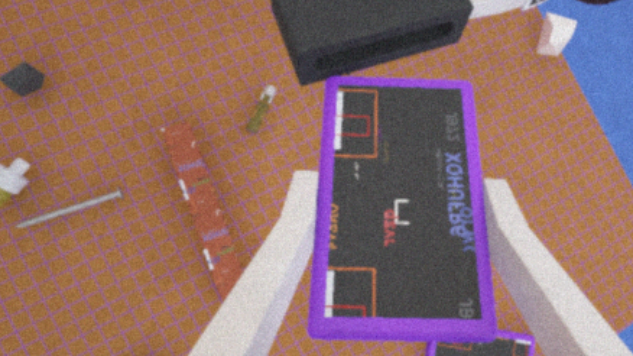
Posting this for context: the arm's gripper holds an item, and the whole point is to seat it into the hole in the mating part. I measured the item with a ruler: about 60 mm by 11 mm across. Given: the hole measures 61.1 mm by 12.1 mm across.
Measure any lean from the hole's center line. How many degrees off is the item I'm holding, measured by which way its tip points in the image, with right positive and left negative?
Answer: 17.6°

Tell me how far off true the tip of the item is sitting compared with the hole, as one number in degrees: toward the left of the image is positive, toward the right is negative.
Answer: -17.6°

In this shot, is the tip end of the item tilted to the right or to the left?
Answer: It's tilted to the right.

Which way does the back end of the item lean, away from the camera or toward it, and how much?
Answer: Toward the camera, 17.1 degrees.

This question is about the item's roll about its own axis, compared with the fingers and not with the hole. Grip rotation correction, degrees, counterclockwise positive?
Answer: -1.9°

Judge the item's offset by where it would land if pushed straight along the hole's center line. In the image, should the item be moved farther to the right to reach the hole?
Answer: Yes

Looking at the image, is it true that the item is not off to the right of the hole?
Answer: Yes

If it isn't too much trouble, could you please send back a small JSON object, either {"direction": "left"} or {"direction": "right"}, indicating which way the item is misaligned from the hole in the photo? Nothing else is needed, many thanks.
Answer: {"direction": "left"}

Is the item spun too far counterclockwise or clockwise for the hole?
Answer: Counterclockwise

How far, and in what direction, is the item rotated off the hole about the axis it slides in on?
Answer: 1.9 degrees counterclockwise

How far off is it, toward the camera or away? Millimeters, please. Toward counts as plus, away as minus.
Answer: -4.0 mm
